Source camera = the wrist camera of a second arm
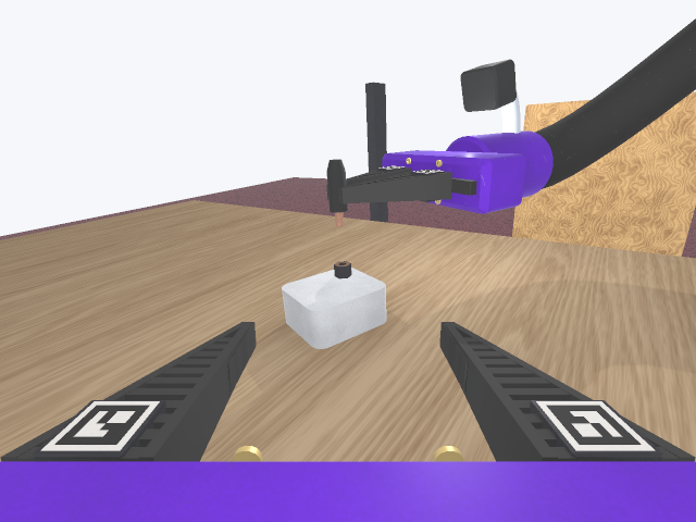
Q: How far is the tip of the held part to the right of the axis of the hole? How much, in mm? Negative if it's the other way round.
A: -0.1
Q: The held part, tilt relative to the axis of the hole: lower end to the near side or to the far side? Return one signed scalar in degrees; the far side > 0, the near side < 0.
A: 0
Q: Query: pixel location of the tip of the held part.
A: (339, 226)
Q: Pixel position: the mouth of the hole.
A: (342, 264)
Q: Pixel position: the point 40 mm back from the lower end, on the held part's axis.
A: (335, 167)
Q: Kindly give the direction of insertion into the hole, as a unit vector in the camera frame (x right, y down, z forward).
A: [0.06, 0.94, 0.35]
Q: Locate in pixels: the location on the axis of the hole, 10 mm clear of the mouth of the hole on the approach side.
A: (341, 250)
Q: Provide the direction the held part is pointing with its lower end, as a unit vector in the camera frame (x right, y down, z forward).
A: [0.06, 0.94, 0.35]
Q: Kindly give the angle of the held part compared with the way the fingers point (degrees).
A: 90°
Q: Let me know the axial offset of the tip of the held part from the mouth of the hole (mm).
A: 28.1 mm
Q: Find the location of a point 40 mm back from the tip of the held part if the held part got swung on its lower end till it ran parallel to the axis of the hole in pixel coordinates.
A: (335, 167)
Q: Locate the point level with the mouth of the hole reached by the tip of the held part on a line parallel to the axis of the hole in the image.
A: (342, 263)
